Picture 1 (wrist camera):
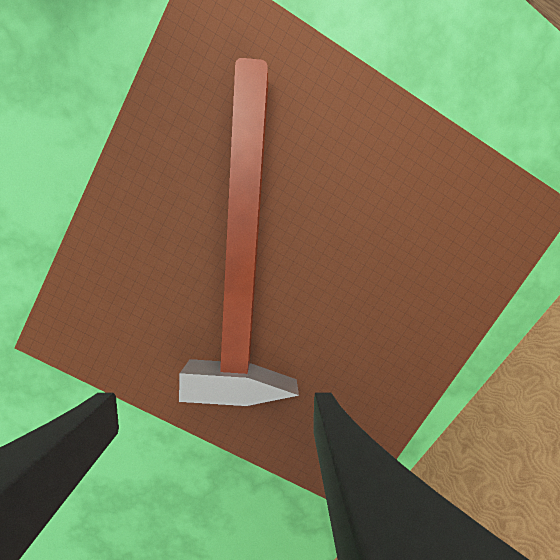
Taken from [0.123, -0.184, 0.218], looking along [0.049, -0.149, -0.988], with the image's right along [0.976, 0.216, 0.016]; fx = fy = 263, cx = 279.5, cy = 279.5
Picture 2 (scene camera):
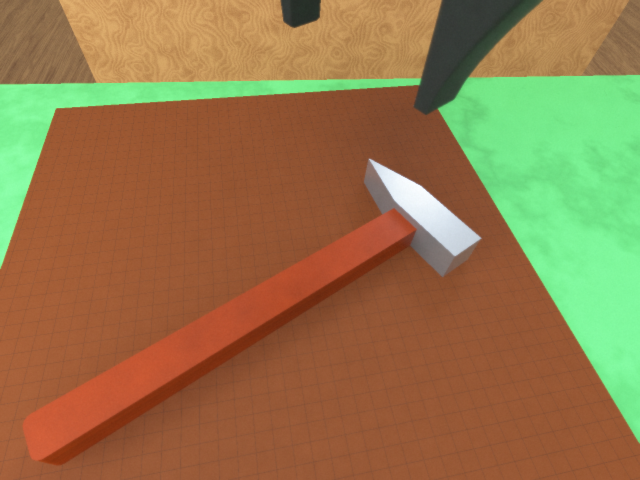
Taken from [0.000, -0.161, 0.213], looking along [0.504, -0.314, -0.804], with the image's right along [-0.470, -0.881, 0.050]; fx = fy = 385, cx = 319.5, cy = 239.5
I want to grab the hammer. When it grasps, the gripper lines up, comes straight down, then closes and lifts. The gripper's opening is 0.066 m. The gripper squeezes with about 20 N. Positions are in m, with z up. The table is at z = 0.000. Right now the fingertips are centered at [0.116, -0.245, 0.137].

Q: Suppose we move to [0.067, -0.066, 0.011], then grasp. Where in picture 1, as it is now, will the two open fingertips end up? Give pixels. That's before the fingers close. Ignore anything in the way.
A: [185, 53] and [280, 55]

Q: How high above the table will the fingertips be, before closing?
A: 0.011 m

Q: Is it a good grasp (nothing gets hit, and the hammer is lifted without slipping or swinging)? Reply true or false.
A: false

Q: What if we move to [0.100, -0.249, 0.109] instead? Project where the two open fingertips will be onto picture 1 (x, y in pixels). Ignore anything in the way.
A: [118, 372] and [268, 372]
